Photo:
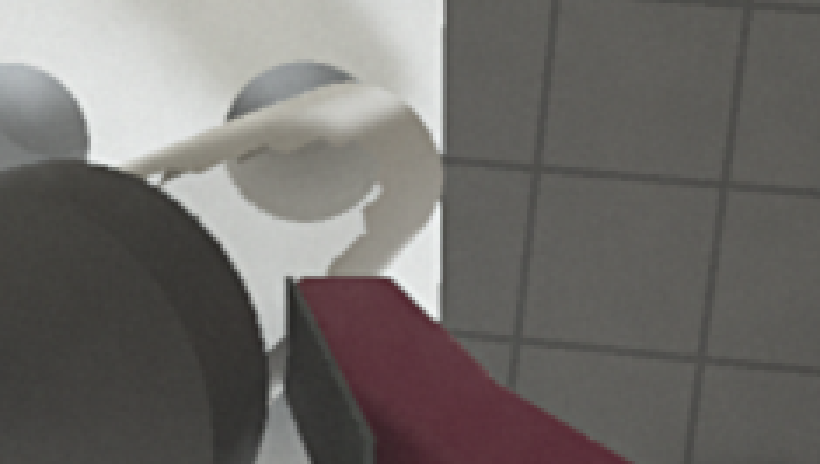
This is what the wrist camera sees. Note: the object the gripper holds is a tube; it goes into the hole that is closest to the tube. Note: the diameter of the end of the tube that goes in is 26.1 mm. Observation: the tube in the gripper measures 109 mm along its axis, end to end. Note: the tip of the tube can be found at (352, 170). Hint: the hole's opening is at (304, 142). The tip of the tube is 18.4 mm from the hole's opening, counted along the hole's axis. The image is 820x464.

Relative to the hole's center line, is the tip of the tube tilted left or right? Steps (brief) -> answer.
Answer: Tip at (352, 170)
50 mm back along its center line: (252, 238)
If it were straight, that would be at (400, 277)
The difference has a component of 147.0 px left
At about 9.25 px/mm, that's 147.0 / 9.25 = 15.9 mm
Its back end leans asin(15.9 / 50) = 19° that way, so its tip points right
Answer: Right

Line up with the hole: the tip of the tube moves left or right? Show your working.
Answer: Tip at (352, 170), hole at (304, 142)
Gap along the axis ≈ 18.4 mm
Pushed straight in, it lands at (341, 143)
Its miss has a component of 37.0 px right
Scale that way ≈ 6.25 px/mm
Offset = 37.0 / 6.25 = 5.9 mm
Answer: Left

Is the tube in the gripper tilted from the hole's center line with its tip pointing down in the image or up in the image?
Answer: Down

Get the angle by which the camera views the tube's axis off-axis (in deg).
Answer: 16

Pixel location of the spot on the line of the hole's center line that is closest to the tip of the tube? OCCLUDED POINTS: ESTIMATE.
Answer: (312, 168)
